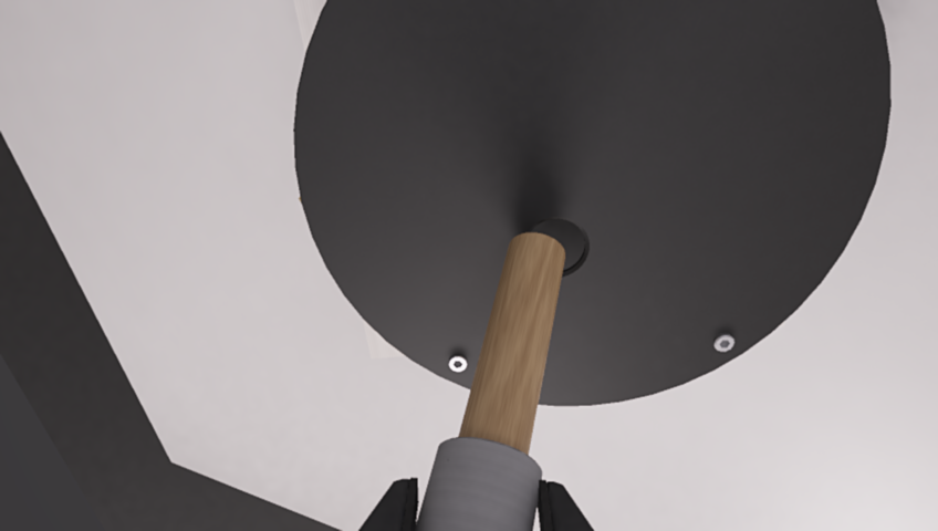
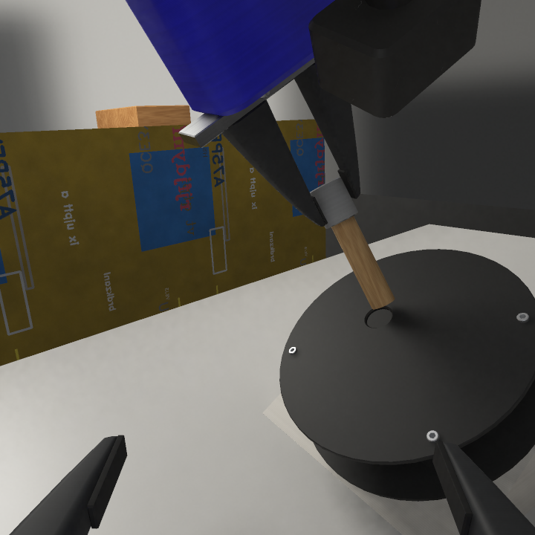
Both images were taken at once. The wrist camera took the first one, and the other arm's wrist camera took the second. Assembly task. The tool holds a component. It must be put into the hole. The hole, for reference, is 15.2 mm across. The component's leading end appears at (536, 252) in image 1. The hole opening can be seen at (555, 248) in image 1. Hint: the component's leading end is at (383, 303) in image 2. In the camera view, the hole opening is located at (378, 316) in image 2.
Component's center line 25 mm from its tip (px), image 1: (516, 340)
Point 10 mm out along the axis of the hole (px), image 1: (560, 265)
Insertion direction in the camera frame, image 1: [0.02, -0.43, 0.90]
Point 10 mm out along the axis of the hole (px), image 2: (372, 304)
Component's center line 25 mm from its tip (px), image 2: (363, 263)
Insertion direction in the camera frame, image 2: [0.47, 0.72, 0.51]
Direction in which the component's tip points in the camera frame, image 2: [0.45, 0.89, 0.04]
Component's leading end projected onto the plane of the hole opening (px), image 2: (387, 311)
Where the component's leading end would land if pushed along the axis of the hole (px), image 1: (534, 240)
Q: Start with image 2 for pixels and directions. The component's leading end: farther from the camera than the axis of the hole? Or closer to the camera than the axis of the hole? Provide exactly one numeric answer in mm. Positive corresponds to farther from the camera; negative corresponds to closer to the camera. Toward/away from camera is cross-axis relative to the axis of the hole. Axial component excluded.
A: 1
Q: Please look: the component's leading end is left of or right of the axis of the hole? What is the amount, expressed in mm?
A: 6 mm right
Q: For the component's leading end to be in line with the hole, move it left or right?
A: Left
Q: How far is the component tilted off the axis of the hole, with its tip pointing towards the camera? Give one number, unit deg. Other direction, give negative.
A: 29.1
